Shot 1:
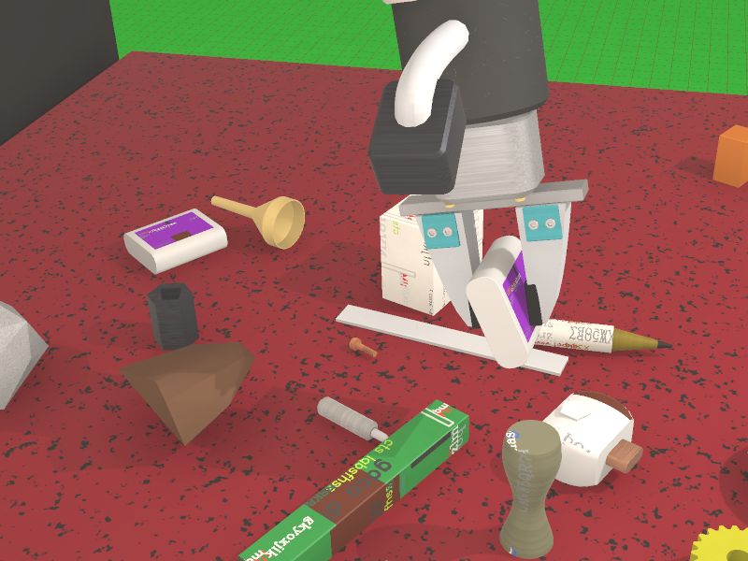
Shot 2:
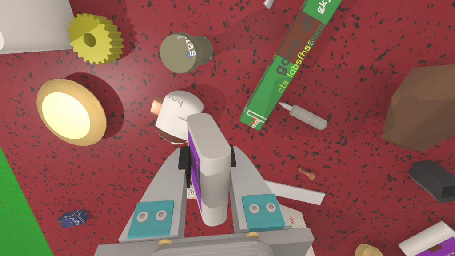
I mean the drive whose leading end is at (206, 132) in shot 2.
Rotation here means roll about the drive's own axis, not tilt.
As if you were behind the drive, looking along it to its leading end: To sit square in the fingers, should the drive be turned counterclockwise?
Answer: Yes
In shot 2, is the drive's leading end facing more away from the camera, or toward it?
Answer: Toward
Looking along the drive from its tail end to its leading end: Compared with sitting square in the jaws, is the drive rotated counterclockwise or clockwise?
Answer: Clockwise
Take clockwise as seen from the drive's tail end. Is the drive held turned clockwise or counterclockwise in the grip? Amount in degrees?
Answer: Clockwise, 15°
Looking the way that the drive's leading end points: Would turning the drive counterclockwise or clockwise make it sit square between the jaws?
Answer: Counterclockwise
